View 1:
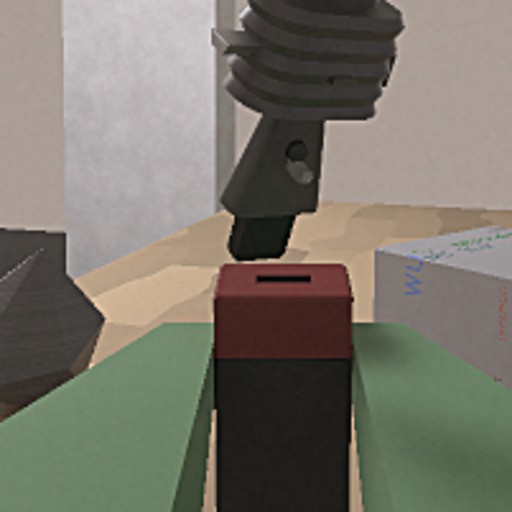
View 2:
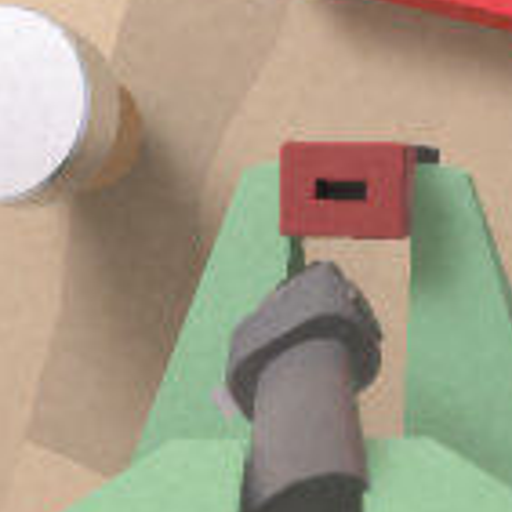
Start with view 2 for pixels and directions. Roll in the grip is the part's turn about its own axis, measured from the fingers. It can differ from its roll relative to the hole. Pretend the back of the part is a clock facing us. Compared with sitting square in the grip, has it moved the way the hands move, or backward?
It has moved backward, 31.8°.
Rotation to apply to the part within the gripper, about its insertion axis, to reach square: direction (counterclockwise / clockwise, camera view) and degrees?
clockwise, 31.8°
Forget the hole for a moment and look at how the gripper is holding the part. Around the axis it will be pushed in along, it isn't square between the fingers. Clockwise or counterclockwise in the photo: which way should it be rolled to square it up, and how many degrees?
clockwise, 31.8 degrees
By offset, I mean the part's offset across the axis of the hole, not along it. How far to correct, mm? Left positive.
-3 mm
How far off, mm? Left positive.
3 mm
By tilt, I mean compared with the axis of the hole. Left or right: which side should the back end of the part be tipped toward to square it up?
Left
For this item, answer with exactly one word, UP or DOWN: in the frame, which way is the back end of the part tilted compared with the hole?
DOWN
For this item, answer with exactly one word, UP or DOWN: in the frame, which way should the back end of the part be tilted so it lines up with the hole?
UP
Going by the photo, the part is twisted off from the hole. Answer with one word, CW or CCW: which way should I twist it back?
CW
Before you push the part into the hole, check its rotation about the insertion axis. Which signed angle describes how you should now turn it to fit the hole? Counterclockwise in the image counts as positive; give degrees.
-31.8°
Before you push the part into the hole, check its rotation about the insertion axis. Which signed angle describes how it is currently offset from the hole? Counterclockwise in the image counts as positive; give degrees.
+31.8°
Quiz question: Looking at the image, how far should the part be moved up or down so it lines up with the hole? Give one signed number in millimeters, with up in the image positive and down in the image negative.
+11 mm
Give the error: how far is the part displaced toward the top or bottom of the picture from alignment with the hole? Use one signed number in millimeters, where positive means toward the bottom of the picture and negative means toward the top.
+11 mm
